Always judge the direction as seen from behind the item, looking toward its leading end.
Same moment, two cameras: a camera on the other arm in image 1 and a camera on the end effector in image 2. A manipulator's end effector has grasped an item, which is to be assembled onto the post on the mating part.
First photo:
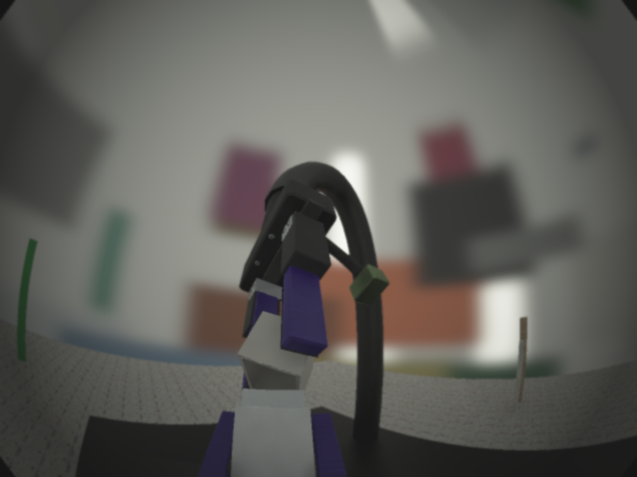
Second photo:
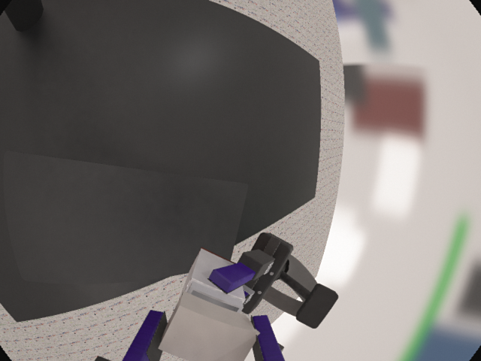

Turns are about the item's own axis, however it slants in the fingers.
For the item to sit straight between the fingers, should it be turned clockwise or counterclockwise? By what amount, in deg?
25° counterclockwise
